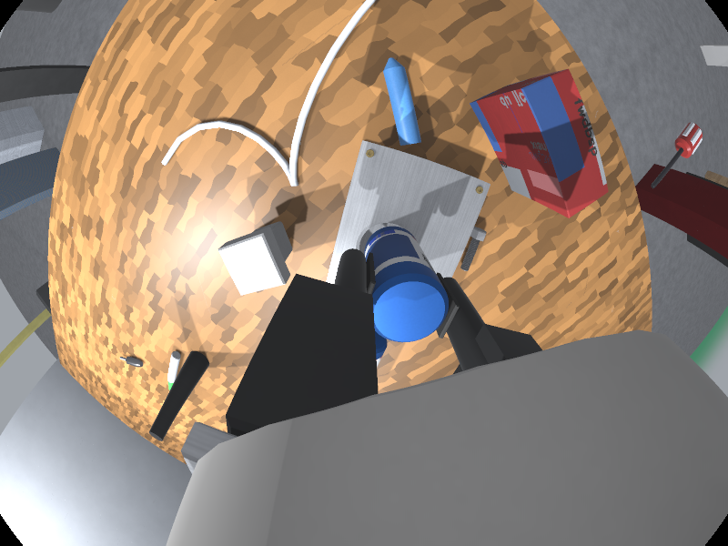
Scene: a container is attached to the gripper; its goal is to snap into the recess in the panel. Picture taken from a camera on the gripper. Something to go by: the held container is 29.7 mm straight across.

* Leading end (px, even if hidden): [391, 250]
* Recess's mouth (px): [386, 249]
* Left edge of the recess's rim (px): [359, 253]
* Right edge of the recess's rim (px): [413, 245]
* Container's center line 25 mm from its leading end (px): [397, 270]
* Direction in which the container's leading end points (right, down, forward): [-0.02, -0.43, 0.90]
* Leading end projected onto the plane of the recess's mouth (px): [390, 248]
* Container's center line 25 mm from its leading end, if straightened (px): [395, 271]

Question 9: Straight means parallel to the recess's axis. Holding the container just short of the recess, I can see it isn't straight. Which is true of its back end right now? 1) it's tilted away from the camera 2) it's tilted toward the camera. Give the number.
2
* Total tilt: 3°
